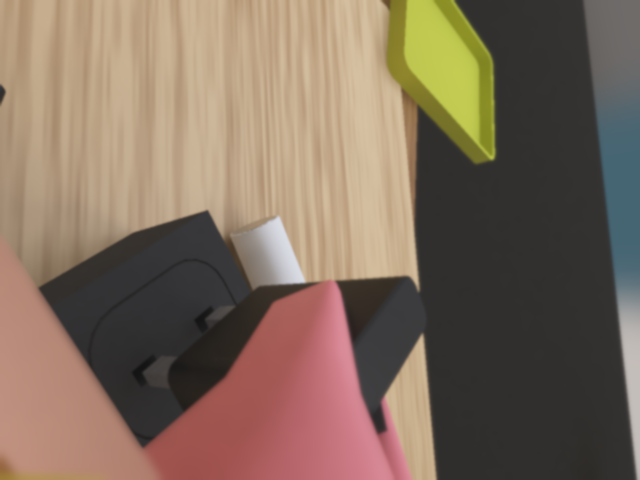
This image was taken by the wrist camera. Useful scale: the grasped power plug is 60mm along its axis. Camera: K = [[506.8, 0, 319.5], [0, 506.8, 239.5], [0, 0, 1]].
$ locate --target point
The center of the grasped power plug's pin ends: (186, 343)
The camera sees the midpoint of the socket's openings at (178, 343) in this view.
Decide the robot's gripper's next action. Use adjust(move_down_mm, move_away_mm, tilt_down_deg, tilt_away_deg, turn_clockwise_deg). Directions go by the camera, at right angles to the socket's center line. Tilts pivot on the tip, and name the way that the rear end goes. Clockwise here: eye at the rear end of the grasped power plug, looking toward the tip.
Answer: adjust(0.0, 0.0, -3, -2, 0)
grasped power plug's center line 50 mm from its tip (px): (342, 348)
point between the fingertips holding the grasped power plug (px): (326, 341)
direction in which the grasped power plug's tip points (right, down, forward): [-0.78, 0.10, 0.61]
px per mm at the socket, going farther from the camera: 3.2
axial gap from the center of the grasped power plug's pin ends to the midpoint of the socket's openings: 3.3 mm
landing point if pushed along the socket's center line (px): (178, 343)
